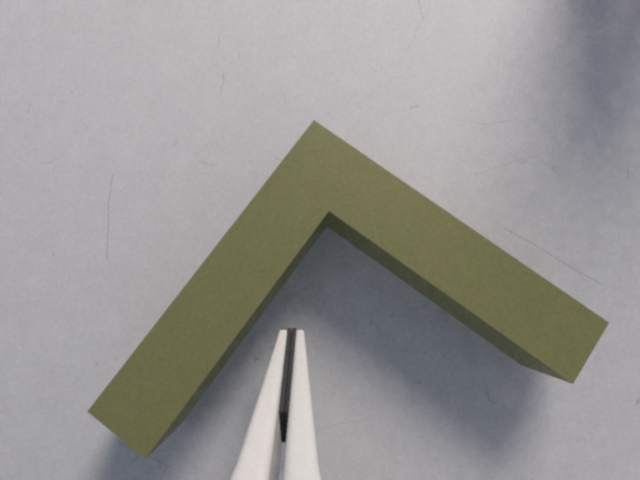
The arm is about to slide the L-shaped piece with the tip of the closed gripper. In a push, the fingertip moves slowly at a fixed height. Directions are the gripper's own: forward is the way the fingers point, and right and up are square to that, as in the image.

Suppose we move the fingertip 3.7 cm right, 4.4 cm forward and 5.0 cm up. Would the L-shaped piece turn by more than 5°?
No.

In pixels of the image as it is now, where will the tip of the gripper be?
(384, 181)

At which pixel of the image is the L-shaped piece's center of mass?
(335, 274)

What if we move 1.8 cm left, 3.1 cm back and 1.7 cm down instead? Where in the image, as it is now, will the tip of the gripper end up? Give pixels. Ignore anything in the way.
(235, 444)
